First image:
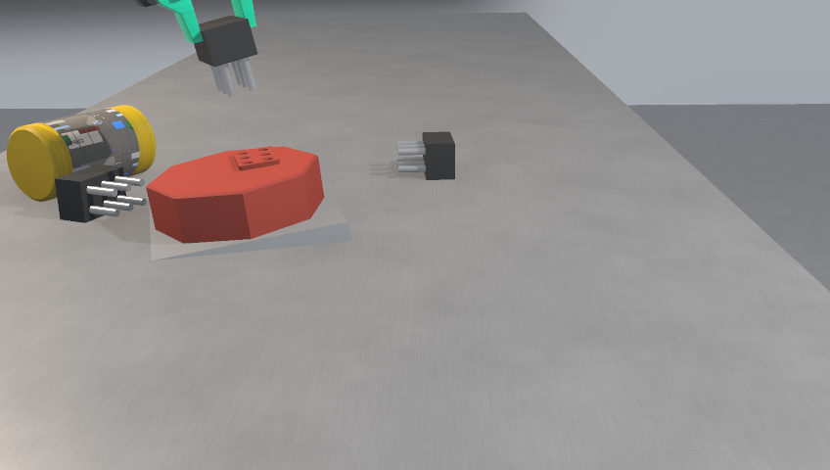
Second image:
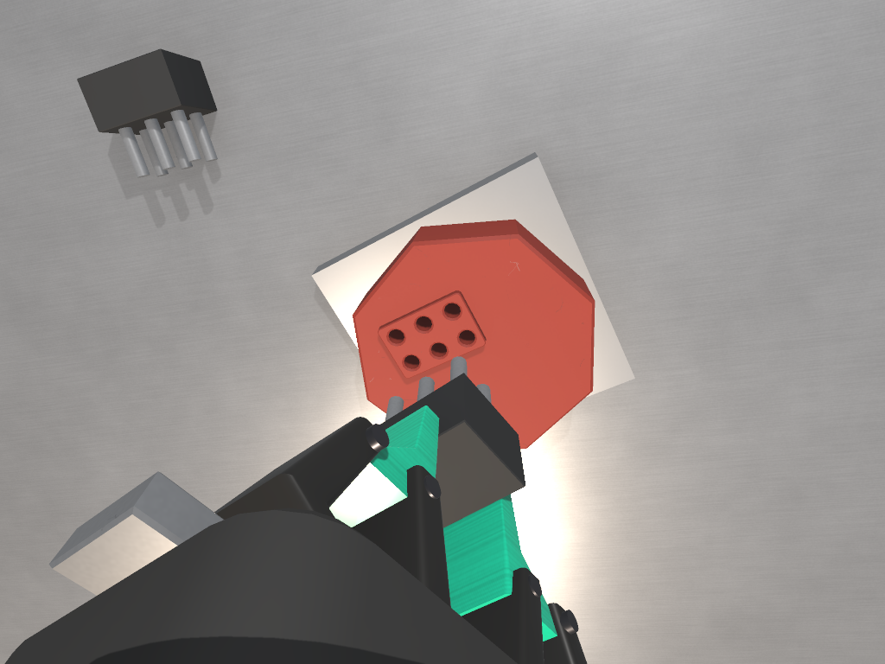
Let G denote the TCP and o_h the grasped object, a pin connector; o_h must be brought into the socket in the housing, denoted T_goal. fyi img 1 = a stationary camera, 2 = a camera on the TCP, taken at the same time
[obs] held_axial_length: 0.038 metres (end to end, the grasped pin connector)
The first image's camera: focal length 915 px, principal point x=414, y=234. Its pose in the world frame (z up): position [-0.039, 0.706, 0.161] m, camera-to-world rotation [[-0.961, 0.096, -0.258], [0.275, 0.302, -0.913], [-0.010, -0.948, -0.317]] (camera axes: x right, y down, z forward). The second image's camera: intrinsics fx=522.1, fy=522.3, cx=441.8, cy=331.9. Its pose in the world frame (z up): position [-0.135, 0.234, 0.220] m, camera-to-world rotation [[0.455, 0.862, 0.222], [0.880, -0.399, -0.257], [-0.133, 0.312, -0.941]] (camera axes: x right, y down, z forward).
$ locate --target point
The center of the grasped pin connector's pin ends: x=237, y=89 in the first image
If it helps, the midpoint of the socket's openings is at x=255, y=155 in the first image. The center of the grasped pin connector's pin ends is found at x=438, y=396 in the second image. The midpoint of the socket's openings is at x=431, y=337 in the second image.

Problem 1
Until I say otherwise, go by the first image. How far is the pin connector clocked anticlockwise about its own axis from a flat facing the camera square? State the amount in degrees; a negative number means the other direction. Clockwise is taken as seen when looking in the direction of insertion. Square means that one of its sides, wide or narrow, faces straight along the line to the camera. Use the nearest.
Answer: 12
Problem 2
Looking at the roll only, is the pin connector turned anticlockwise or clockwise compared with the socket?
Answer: anticlockwise
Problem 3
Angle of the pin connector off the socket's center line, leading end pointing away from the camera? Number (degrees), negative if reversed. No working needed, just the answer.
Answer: 1
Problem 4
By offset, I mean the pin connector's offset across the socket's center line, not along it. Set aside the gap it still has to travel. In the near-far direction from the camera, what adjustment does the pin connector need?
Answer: Move it farther from the camera.
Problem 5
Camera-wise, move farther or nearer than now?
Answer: Farther
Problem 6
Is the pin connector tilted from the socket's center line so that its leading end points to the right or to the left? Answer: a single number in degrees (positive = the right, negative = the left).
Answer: 6
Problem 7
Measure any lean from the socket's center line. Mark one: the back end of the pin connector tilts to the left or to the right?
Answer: left
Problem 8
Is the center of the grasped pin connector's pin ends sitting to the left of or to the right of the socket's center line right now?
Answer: left
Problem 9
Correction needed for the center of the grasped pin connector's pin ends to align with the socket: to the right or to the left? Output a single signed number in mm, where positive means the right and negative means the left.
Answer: 3.7
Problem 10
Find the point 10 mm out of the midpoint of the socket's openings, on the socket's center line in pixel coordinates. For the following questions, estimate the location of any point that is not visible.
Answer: x=252, y=138
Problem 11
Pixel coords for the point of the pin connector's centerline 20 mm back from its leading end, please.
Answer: x=227, y=54
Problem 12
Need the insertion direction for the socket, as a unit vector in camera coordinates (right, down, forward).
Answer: [0.11, 0.93, 0.34]
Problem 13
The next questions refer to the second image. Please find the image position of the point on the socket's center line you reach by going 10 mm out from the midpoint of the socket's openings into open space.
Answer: x=428, y=349
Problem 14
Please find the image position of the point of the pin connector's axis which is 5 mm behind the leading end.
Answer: x=438, y=406
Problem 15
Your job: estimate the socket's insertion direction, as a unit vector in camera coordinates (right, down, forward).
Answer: [0.08, -0.40, 0.91]
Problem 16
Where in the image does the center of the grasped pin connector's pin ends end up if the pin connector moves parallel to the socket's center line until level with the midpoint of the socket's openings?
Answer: x=448, y=341
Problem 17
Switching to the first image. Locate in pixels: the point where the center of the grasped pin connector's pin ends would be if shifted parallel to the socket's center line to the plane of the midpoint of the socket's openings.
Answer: x=249, y=158
